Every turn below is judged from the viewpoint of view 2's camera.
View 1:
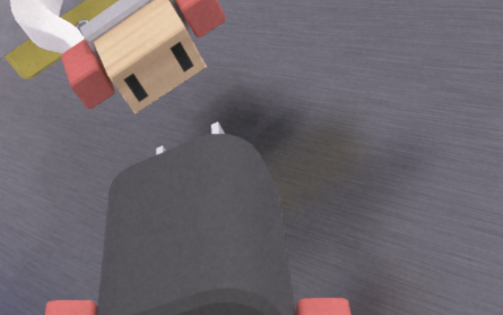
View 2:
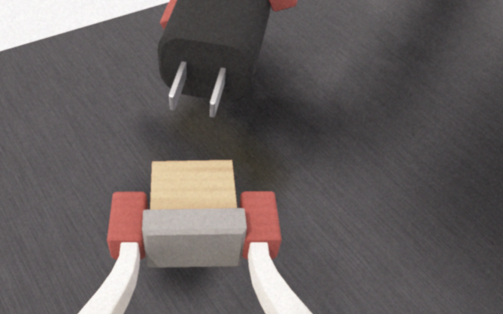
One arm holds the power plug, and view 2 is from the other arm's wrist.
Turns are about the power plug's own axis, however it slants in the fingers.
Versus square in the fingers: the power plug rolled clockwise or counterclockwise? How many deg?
Clockwise, 26.2 deg
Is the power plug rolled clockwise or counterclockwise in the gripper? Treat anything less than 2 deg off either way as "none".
Clockwise
